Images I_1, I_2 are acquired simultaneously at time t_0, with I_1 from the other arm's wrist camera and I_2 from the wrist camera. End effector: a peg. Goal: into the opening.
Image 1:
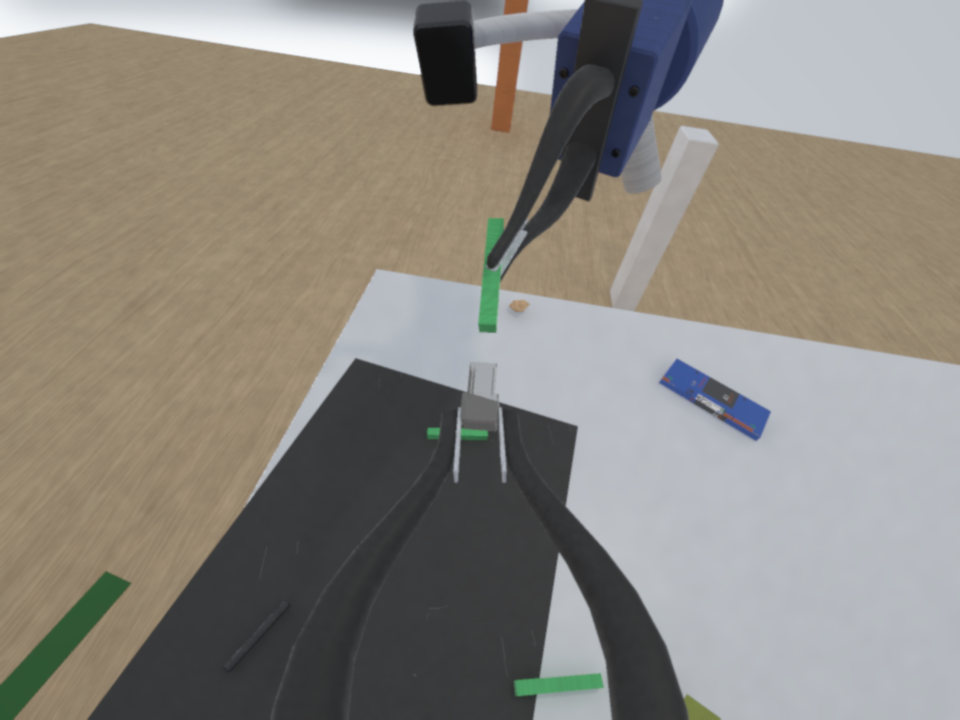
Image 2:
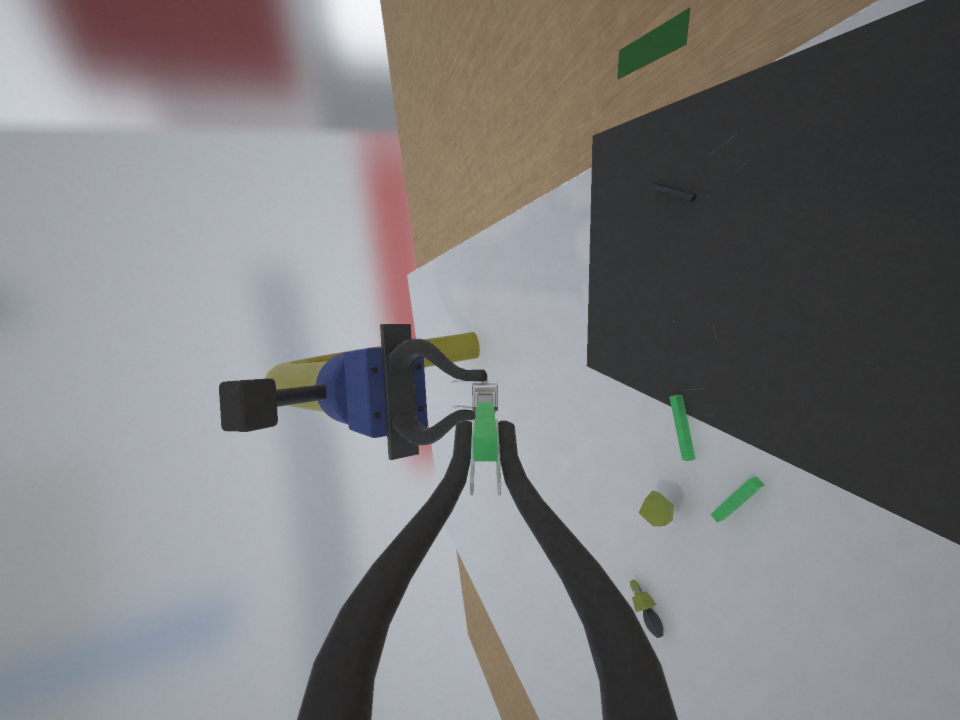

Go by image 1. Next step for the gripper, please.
It's lined up and straight, so slide it straight in.
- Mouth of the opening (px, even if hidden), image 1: (484, 367)
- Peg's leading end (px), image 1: (487, 328)
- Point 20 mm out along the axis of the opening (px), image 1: (487, 323)
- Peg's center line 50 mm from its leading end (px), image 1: (495, 233)
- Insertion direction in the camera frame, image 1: [-0.08, 0.92, -0.40]
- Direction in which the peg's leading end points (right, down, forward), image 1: [-0.08, 0.92, -0.40]
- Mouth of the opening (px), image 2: (485, 403)
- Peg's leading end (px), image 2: (485, 410)
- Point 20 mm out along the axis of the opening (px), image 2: (485, 411)
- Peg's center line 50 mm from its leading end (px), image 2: (485, 443)
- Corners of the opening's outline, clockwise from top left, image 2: (477, 395), (492, 395), (492, 410), (477, 410)
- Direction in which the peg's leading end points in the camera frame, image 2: [0.01, -0.08, 1.00]
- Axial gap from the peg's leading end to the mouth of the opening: 17.4 mm
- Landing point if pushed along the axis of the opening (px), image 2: (485, 403)
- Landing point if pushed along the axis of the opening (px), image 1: (484, 367)
